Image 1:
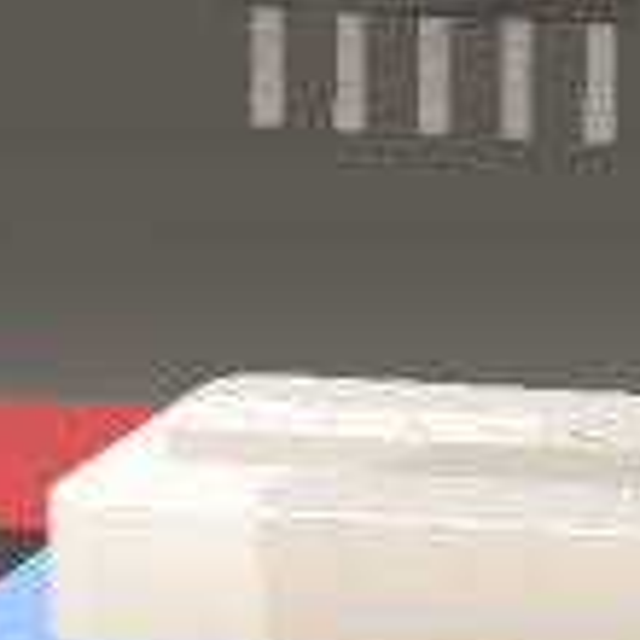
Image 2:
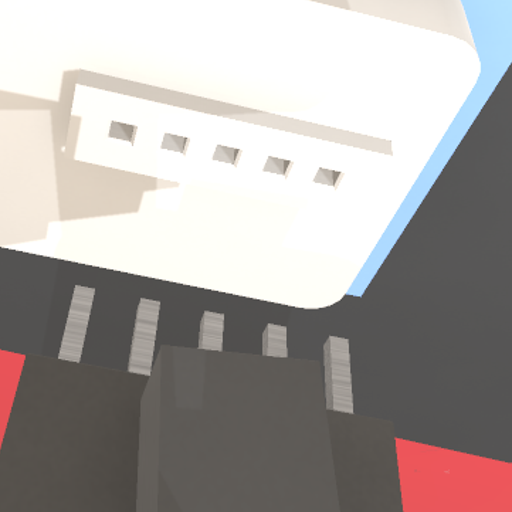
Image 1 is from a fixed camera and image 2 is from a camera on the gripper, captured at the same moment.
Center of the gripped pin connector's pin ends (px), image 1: (434, 132)
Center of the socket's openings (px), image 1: (430, 424)
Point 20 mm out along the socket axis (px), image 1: (432, 216)
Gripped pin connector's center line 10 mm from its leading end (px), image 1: (435, 26)
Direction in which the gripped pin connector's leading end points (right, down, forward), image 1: [-0.03, 0.98, 0.19]
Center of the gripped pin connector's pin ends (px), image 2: (212, 318)
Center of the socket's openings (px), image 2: (225, 156)
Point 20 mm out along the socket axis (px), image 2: (216, 265)
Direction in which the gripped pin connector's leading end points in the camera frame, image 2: [0.06, -0.65, 0.75]
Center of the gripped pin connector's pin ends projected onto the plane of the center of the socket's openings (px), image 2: (225, 156)
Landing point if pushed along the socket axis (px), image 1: (430, 424)

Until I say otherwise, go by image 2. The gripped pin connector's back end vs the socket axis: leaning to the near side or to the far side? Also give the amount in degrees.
0 degrees

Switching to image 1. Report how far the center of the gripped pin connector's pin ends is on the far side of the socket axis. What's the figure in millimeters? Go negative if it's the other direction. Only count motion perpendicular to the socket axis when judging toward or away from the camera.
-0.1
